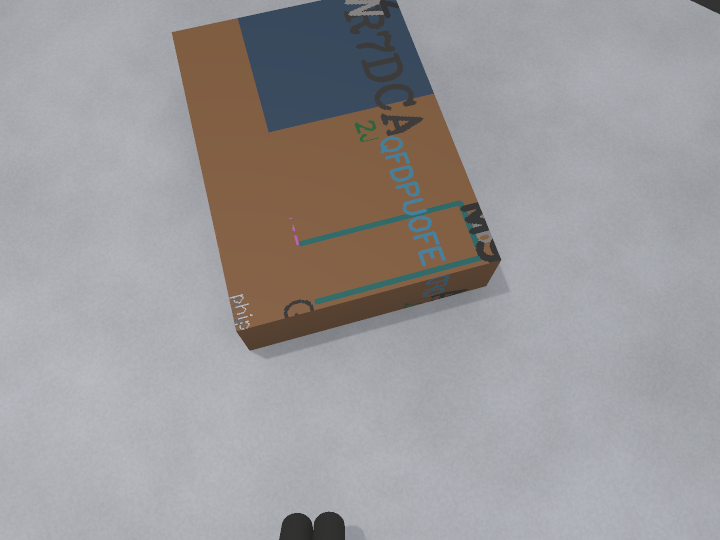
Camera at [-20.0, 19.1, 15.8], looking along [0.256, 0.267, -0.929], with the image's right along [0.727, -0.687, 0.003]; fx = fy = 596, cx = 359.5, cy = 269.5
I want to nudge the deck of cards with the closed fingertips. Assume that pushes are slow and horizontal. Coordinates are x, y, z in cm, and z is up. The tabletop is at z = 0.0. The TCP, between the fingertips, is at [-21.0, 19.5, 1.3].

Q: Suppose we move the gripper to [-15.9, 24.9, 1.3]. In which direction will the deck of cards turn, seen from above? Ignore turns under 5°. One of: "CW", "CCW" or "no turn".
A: no turn

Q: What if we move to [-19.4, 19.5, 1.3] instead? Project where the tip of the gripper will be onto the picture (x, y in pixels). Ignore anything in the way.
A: [366, 474]

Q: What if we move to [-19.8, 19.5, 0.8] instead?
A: [356, 488]
